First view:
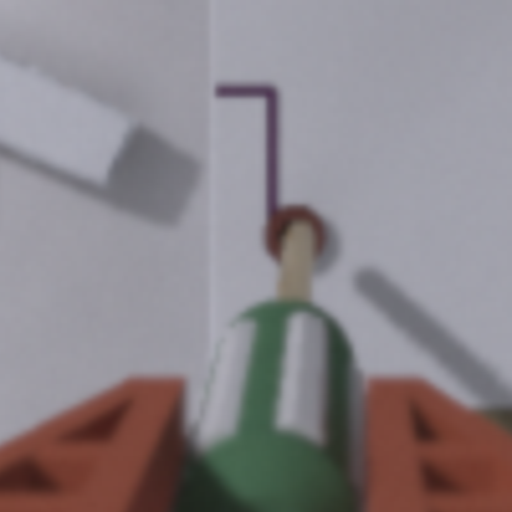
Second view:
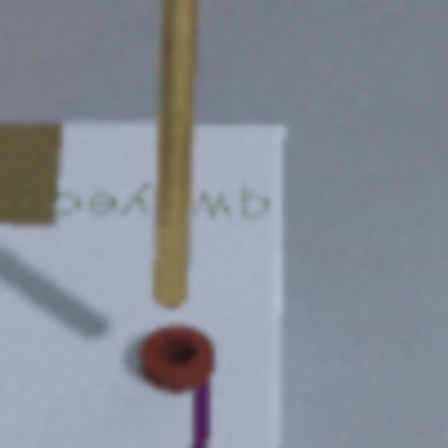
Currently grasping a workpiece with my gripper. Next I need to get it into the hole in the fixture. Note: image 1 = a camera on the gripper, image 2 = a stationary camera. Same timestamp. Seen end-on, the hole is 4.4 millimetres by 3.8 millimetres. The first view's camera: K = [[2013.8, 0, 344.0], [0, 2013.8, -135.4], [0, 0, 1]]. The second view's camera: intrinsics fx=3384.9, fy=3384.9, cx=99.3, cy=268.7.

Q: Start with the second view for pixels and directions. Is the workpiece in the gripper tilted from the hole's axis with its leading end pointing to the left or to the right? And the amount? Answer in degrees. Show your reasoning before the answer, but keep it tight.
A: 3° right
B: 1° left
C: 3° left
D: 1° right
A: Leading end at [170, 300]
30 mm back along its center line: [178, 40]
If it were straight, that would be at [164, 74]
The difference has a component of 14.7 px to the right
At about 10.64 px/mm, that's 14.7 / 10.64 = 1.4 mm
Its tail end leans asin(1.4 / 30) = 3° that way, so its leading end points to the left
So: C
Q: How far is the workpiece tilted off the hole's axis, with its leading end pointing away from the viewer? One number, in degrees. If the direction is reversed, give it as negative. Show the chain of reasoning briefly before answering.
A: Leading end at [170, 300]
30 mm back along its center line: [178, 40]
If it were straight, that would be at [164, 74]
The difference has a component of 37.5 px away from the viewer
At about 7.0 px/mm, that's 37.5 / 7.0 = 5.4 mm
Its tail end leans asin(5.4 / 30) = 10° that way, so its leading end points toward the viewer
So: -10
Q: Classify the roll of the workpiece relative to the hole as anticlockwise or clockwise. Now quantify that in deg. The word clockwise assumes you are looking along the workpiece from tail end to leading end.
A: Unclear from this view: probably between 17° clockwise and 23° anticlockwise. A closer look or another angle would help.
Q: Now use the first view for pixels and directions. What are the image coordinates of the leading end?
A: [300, 236]
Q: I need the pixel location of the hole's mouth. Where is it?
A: [294, 236]
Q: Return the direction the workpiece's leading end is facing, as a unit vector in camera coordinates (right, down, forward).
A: [0.00, 0.00, 1.00]
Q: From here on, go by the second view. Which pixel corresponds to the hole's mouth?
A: [177, 351]
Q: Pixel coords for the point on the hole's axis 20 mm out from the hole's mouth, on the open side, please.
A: [174, 208]
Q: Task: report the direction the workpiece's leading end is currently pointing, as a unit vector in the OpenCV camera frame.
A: [-0.02, 0.83, 0.56]
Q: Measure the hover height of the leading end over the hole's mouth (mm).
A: 7.2
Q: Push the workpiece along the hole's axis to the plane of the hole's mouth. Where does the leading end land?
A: [171, 350]
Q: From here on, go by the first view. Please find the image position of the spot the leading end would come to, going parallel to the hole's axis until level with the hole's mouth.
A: [299, 236]
